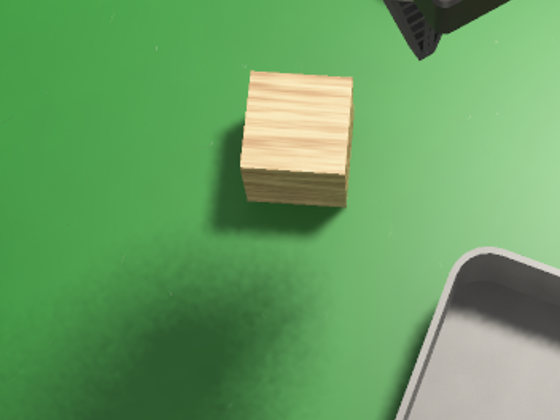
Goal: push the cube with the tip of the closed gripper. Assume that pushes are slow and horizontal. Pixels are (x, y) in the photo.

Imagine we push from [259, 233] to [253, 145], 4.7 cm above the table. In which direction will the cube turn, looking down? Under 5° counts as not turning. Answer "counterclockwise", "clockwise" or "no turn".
clockwise
